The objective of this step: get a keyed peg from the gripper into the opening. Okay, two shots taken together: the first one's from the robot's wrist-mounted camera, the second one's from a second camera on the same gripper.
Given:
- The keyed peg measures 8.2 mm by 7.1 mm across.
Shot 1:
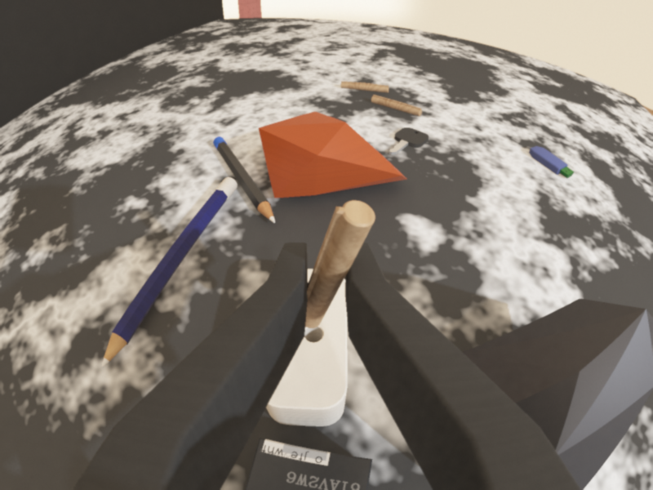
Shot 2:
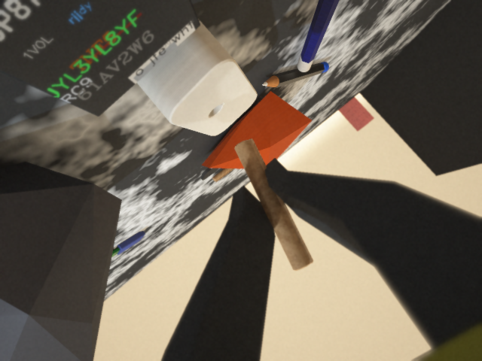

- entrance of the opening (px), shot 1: (313, 333)
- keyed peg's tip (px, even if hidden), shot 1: (310, 318)
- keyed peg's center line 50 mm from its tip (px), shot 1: (355, 221)
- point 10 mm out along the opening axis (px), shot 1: (312, 319)
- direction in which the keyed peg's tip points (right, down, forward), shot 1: [-0.22, 0.58, 0.78]
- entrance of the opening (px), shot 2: (215, 111)
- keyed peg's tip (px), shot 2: (242, 143)
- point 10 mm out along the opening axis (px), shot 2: (230, 128)
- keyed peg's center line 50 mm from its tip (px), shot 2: (298, 259)
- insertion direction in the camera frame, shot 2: [-0.64, -0.76, 0.09]
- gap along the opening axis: 19 mm
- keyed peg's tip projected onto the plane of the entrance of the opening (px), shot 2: (211, 108)
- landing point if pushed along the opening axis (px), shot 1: (312, 346)
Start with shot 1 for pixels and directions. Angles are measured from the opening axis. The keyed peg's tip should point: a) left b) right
b
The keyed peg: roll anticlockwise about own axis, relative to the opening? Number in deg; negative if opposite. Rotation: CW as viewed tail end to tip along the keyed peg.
1.5
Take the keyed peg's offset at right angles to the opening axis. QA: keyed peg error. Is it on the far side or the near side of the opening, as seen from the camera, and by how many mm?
Near side, 5 mm
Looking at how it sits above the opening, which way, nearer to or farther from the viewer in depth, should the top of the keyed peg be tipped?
Away from the viewer
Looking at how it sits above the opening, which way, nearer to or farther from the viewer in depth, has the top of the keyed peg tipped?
Toward the viewer
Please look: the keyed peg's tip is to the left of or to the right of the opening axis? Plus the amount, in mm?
left, 1 mm
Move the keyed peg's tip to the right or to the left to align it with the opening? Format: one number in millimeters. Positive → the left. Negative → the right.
-1
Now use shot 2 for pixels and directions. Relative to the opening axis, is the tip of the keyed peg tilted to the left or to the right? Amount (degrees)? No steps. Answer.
right, 13.9 degrees
